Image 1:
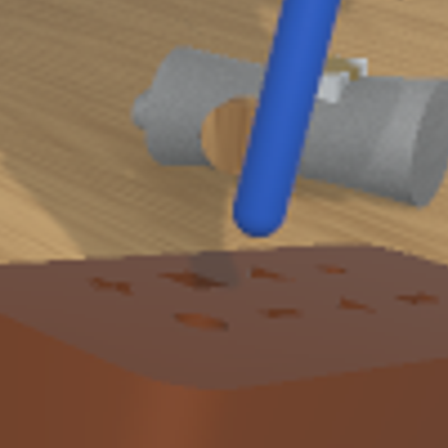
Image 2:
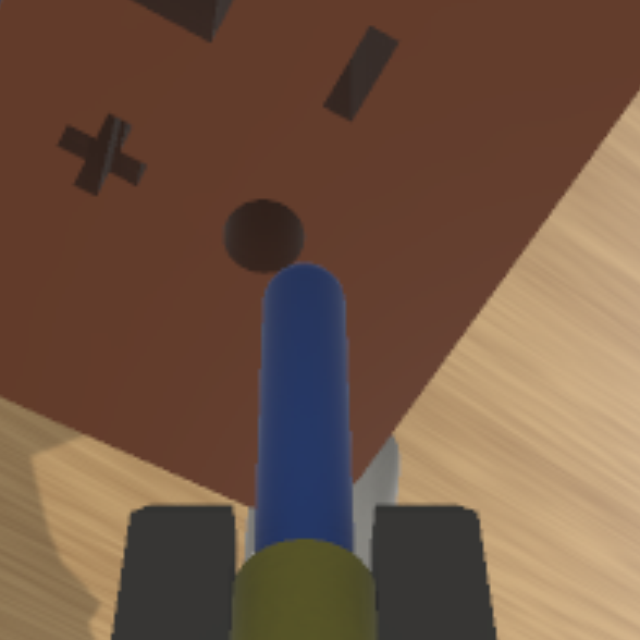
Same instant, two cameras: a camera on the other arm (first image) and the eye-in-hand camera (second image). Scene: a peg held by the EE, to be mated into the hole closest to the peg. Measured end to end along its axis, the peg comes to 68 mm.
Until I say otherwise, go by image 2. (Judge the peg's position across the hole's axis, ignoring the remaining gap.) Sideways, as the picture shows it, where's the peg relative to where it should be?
Too far right
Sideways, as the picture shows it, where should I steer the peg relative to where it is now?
Further left
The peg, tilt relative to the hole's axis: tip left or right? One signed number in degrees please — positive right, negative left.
-1
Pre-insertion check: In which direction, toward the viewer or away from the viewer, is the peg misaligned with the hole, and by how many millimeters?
Toward the viewer, 2 mm
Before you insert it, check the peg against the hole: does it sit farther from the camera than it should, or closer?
Closer
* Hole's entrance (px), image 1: (200, 321)
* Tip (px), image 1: (252, 236)
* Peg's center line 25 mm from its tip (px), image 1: (299, 49)
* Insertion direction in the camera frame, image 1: [-0.14, 0.93, 0.33]
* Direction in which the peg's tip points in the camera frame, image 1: [-0.15, 0.93, 0.35]
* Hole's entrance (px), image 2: (263, 237)
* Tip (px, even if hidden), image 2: (304, 283)
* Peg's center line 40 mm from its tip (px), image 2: (304, 589)
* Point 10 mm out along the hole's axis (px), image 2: (259, 292)
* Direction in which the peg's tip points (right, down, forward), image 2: [0.00, -0.68, 0.73]
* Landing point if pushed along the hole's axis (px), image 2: (306, 215)
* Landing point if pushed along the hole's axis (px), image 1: (232, 324)
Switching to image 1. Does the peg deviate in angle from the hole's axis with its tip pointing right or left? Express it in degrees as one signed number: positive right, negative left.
-1
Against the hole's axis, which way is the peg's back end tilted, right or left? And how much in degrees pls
Right, 1 deg
